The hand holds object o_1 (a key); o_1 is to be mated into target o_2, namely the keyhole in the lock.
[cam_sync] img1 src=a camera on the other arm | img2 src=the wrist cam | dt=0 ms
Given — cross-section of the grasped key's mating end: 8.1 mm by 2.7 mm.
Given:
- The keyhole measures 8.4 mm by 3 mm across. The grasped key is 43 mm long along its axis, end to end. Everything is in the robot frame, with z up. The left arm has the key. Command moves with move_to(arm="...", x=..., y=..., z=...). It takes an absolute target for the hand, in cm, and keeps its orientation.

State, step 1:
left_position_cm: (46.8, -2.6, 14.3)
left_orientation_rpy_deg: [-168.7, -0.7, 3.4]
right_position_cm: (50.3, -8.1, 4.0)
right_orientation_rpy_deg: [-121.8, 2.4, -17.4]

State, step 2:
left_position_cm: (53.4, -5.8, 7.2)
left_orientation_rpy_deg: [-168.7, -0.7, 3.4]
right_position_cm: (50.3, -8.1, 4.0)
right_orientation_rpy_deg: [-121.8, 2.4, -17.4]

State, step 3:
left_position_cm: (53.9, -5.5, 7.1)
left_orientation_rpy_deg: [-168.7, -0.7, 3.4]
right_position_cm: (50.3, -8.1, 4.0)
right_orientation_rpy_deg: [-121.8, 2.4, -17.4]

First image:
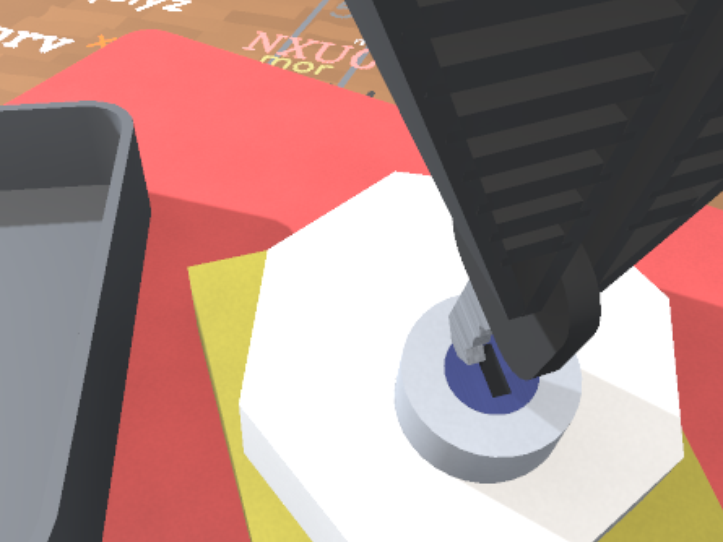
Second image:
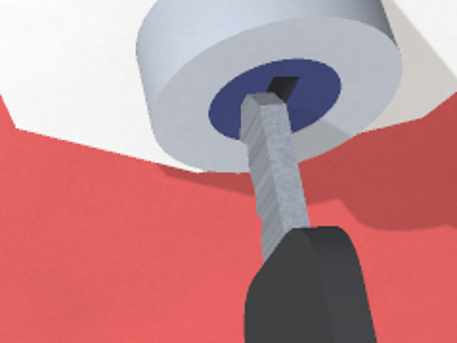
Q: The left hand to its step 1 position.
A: move_to(arm="left", x=46.8, y=-2.6, z=14.3)
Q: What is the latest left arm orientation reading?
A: [-168.7, -0.7, 3.4]
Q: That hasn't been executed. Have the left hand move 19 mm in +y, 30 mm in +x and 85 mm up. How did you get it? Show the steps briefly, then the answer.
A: Now at (53.9, -5.5, 7.1)
Move by (3.0, 1.9, 8.5)
x: 53.9 + 3.0 = 56.9
y: -5.5 + 1.9 = -3.6
z: 7.1 + 8.5 = 15.6
So: move_to(arm="left", x=56.9, y=-3.6, z=15.6)
